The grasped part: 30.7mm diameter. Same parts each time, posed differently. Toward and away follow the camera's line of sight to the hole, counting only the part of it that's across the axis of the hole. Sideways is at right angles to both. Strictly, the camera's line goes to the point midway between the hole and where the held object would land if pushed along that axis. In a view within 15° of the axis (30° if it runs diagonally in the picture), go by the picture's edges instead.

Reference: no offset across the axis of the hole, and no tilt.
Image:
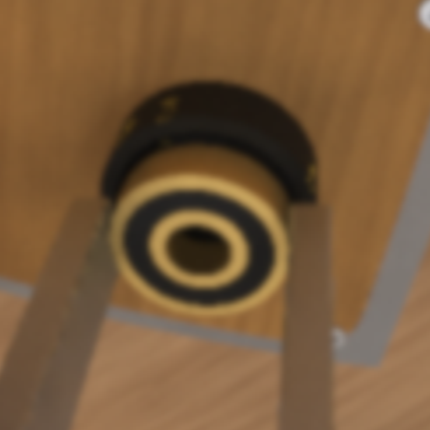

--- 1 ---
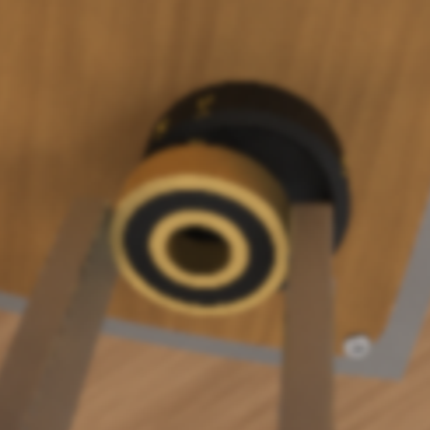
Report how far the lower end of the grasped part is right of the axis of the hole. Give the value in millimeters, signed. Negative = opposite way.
-6
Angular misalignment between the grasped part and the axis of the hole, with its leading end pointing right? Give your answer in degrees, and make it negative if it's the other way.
2
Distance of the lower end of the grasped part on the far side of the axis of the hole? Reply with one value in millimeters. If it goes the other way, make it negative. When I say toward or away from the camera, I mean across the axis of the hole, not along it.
1
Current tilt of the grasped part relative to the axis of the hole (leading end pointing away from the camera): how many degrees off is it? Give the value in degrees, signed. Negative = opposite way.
-6
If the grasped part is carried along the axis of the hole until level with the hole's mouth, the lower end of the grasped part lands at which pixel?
(206, 209)

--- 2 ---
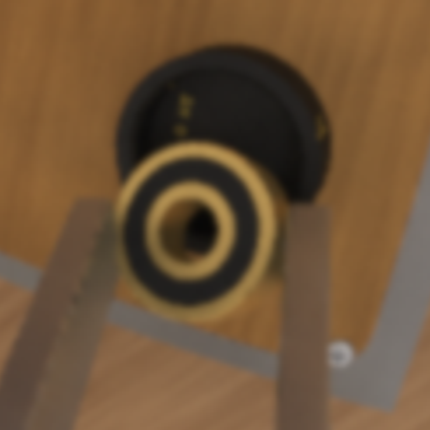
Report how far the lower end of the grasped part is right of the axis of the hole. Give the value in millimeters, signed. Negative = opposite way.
1
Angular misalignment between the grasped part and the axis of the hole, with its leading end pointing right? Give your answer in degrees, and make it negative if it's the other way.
10
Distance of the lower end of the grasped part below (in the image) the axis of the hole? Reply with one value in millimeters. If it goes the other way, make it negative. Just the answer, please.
13
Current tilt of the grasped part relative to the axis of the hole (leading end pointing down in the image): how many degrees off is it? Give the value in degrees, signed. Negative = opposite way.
24
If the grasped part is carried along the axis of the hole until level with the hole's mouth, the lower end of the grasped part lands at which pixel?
(222, 224)

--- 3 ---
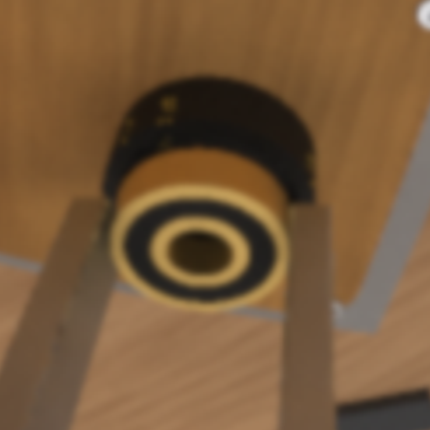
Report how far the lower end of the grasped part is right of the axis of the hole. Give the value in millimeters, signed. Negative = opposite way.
-1
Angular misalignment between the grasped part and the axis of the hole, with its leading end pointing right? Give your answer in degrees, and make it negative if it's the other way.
-3
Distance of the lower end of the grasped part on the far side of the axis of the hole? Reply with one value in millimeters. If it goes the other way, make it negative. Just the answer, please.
-2
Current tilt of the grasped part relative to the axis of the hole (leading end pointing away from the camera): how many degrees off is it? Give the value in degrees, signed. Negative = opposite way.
1
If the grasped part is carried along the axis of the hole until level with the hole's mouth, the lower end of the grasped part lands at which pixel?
(206, 195)

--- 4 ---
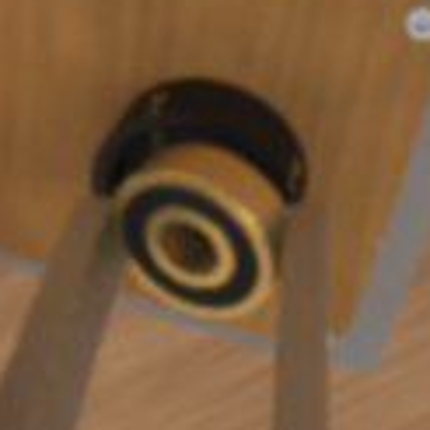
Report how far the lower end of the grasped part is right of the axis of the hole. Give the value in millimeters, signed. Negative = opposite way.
5
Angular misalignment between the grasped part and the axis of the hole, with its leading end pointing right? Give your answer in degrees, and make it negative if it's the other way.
11
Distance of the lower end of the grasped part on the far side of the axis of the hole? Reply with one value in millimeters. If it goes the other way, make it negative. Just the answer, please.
-4
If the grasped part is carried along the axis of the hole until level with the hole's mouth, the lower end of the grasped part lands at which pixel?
(219, 200)

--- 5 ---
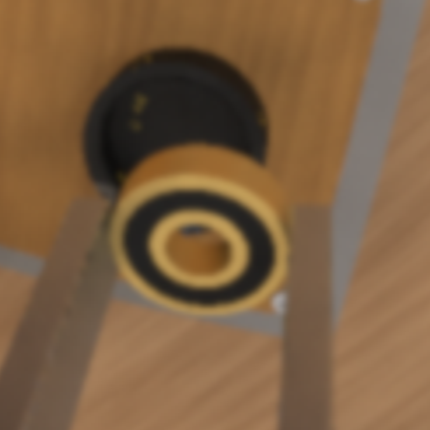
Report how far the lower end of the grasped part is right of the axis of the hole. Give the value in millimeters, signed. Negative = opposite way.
11
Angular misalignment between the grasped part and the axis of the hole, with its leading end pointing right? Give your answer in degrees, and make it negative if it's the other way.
-4
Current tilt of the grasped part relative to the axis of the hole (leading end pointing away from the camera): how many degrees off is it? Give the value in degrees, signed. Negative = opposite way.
-11
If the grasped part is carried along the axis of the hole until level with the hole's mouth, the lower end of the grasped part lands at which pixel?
(223, 157)

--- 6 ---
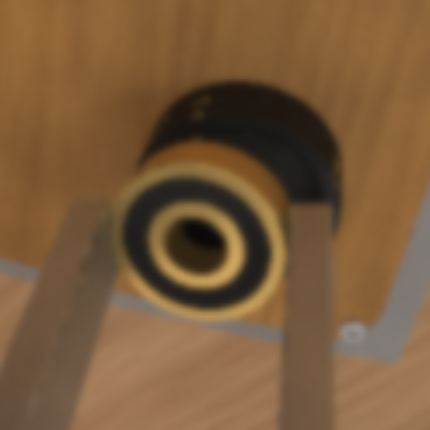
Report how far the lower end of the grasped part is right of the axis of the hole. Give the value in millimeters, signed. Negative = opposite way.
-4
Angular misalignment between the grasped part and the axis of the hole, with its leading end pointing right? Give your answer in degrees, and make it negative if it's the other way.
7
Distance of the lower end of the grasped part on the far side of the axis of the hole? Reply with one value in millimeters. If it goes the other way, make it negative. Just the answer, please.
-2
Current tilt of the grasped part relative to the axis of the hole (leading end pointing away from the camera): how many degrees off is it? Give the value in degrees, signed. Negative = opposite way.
8
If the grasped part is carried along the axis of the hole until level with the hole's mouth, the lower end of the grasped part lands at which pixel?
(216, 193)
